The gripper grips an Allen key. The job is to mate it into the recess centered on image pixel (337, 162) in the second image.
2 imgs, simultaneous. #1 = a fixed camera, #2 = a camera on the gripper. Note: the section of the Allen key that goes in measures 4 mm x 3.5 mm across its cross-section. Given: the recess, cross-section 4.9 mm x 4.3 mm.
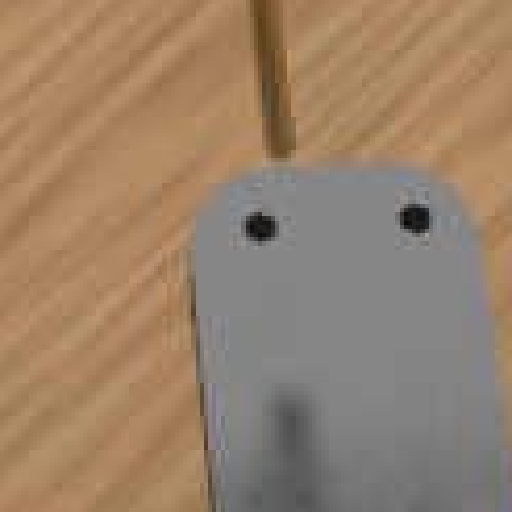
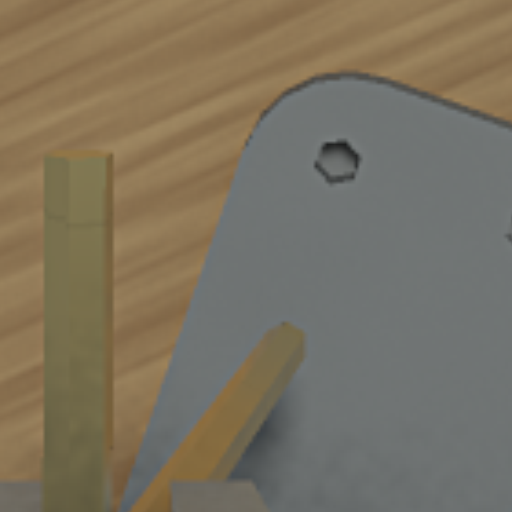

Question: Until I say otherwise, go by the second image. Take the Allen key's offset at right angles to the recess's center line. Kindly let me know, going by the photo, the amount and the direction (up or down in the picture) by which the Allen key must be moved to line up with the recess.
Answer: Up, 10.4 mm
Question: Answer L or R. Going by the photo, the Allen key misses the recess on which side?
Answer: L
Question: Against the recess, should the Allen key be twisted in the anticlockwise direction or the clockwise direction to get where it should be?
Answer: clockwise
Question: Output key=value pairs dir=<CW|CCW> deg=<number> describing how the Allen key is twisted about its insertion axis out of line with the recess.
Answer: dir=CCW deg=19
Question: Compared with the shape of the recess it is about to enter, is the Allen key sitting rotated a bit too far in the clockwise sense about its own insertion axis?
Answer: No
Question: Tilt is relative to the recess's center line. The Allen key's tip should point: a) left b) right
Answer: a
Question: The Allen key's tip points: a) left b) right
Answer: b
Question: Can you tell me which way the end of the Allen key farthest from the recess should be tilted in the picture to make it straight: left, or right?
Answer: Right
